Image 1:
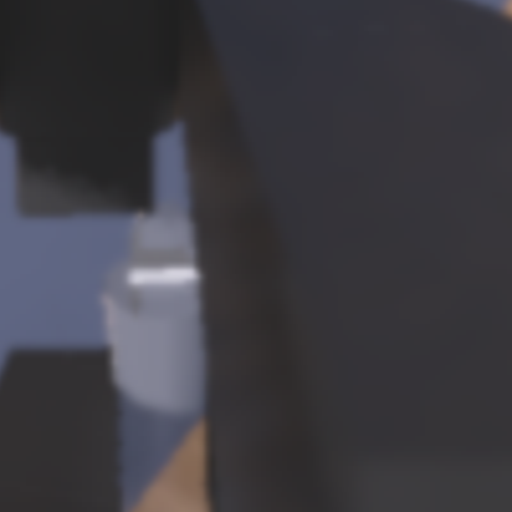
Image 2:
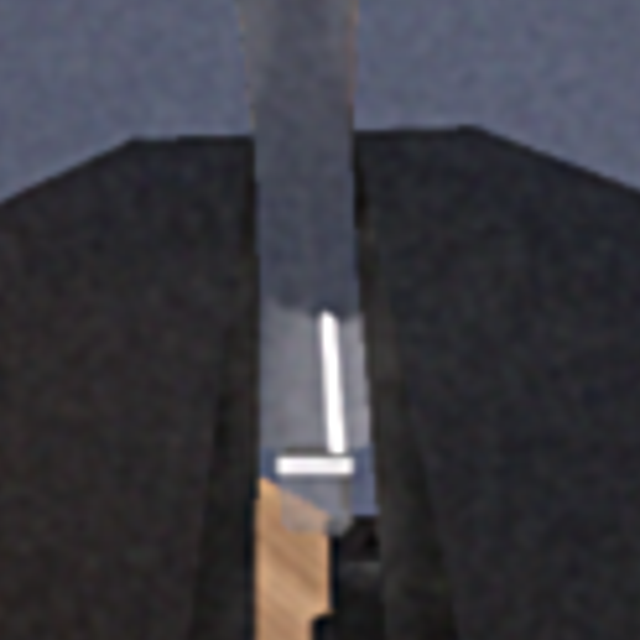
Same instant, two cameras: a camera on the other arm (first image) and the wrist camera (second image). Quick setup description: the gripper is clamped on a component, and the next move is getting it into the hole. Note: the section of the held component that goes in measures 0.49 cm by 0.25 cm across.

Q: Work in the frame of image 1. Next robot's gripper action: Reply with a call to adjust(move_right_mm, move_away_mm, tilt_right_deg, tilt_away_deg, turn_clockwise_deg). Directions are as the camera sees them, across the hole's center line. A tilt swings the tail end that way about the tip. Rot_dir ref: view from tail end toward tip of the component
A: adjust(-5.5, 1.0, 0, 0, -4)
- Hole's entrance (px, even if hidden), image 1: (86, 184)
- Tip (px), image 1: (163, 210)
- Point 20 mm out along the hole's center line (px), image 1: (90, 394)
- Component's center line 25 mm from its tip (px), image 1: (163, 467)
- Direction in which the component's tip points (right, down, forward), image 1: [-0.04, -0.87, -0.49]
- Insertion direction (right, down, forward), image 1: [-0.04, -0.87, -0.49]
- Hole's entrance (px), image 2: (397, 537)
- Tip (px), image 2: (317, 526)
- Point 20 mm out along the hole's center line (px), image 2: (389, 261)
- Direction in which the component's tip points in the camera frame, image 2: [0.04, 0.97, 0.23]
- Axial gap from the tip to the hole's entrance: 2 mm
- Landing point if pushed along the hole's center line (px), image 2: (318, 547)
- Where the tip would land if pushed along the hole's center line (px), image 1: (163, 193)
